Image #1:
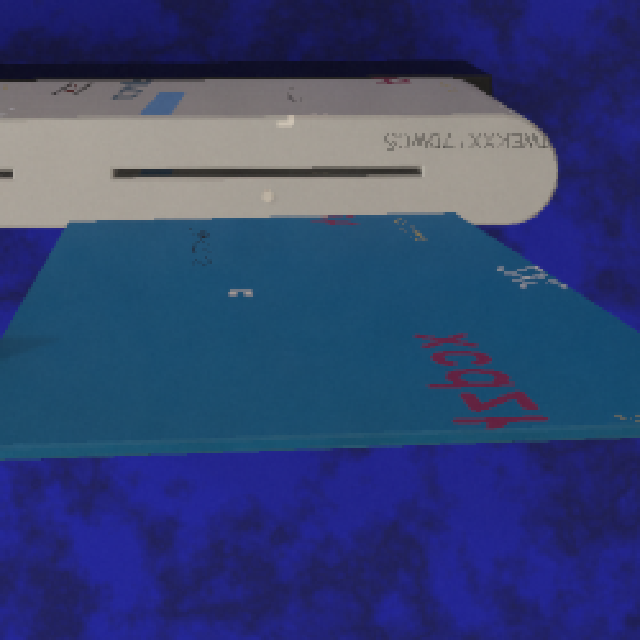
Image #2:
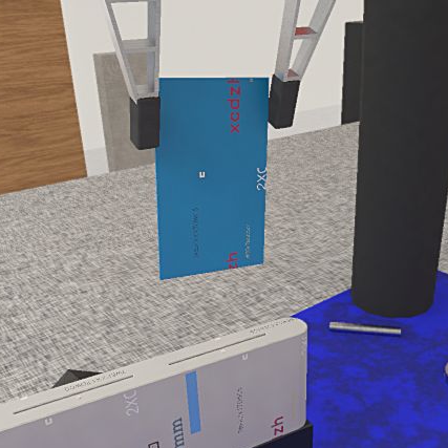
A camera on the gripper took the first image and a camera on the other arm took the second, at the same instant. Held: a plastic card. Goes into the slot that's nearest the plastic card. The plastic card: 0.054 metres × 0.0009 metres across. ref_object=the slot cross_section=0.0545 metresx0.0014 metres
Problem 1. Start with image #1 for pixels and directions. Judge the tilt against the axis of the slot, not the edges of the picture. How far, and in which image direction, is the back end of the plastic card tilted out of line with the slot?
5° to the right
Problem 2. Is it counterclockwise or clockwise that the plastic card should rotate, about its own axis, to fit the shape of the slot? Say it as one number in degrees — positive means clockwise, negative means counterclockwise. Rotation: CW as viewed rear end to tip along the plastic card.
0
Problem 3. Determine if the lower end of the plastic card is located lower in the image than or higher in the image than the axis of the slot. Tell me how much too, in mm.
higher, 1 mm
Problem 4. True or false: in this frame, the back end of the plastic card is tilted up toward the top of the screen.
True
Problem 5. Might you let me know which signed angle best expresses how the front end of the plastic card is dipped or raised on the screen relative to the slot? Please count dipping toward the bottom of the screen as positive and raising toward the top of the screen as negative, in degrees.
+4°
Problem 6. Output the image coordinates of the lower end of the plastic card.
(264, 220)
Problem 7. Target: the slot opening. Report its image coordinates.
(267, 173)
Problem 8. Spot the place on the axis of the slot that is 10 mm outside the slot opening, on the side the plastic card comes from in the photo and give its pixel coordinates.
(266, 184)
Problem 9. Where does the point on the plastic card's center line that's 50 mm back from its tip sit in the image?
(303, 306)
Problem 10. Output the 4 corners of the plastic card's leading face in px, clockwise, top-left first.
(79, 220), (444, 212), (445, 219), (79, 227)
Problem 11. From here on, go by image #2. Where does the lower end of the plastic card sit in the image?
(213, 271)
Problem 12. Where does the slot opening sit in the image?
(219, 348)
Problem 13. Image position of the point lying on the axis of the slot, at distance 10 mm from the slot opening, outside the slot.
(218, 331)
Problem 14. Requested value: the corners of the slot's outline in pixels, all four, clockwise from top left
(170, 362), (263, 333), (265, 334), (171, 364)
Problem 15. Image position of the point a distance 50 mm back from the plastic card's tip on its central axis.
(213, 164)
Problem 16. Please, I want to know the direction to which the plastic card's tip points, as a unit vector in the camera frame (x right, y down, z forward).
[-0.03, 0.92, 0.39]
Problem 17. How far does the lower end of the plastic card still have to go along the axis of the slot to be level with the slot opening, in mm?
42 mm
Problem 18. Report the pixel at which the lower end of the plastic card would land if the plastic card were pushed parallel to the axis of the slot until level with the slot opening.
(218, 347)
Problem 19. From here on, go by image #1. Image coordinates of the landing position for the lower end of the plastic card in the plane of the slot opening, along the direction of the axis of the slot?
(267, 166)
